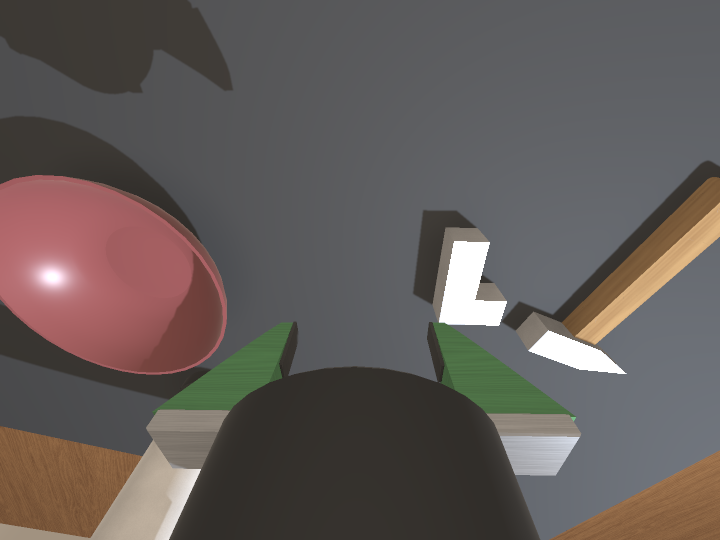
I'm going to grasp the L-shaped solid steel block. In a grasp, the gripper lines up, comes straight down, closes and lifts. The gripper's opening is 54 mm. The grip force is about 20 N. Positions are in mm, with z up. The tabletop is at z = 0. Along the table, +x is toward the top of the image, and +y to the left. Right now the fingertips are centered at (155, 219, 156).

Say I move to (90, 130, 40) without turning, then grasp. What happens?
The fingers miss it, and close on air.
